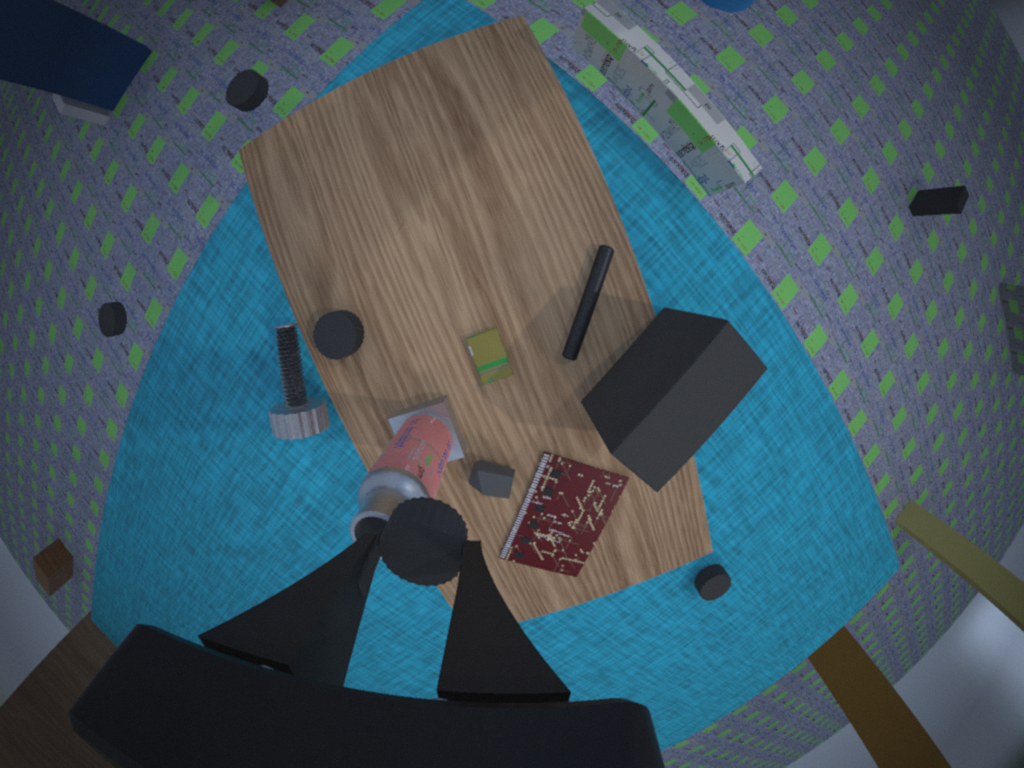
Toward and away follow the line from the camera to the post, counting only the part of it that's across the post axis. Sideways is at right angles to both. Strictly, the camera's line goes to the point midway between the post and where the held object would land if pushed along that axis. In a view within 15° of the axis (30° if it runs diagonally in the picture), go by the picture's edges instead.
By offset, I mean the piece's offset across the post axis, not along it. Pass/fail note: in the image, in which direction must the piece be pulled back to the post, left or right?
Left
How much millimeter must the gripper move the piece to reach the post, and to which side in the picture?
16.6 mm to the left
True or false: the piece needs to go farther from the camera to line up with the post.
True
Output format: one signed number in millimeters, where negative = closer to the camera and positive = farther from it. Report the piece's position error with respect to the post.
-13.3
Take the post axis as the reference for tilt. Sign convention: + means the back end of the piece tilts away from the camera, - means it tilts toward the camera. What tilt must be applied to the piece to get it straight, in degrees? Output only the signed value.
-3.1
